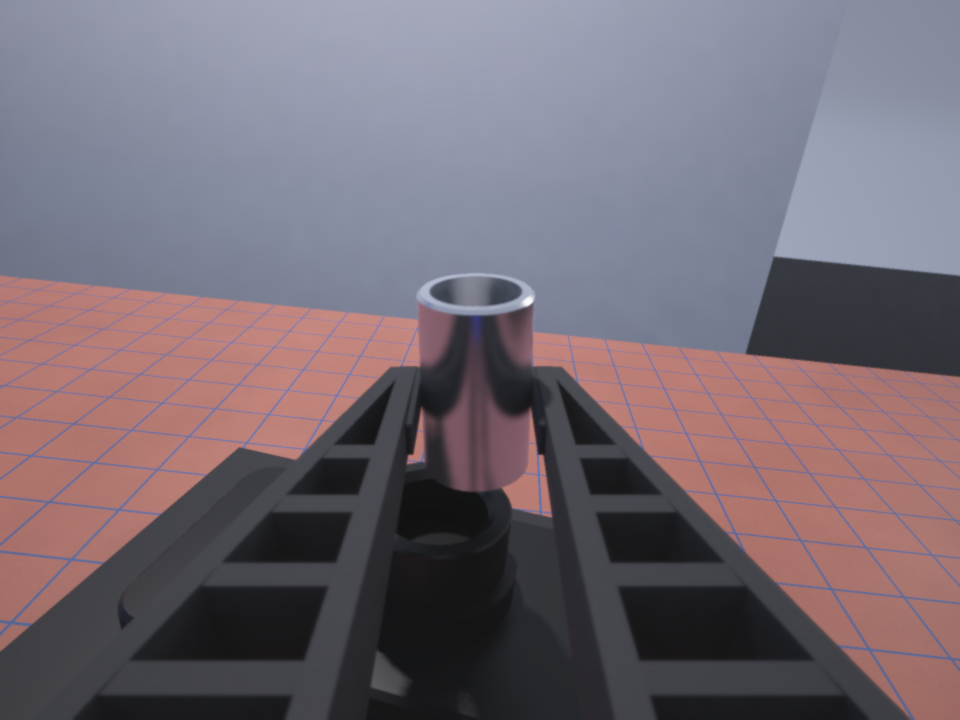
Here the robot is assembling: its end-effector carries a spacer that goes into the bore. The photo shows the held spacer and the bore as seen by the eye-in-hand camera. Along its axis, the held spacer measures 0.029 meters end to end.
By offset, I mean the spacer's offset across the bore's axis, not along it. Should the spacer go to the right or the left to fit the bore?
It should go to the left.
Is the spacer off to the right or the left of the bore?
It's off to the right.
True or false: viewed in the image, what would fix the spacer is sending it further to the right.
False
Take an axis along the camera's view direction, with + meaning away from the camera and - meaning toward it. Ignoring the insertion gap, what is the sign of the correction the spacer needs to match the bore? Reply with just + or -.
-
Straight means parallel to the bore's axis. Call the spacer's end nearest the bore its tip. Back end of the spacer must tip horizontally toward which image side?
Right
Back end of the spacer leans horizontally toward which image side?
Left
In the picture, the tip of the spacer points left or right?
right
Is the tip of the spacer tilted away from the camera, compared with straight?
Yes
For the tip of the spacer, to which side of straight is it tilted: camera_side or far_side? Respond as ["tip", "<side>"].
["tip", "far_side"]
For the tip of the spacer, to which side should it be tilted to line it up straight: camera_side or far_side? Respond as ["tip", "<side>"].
["tip", "camera_side"]
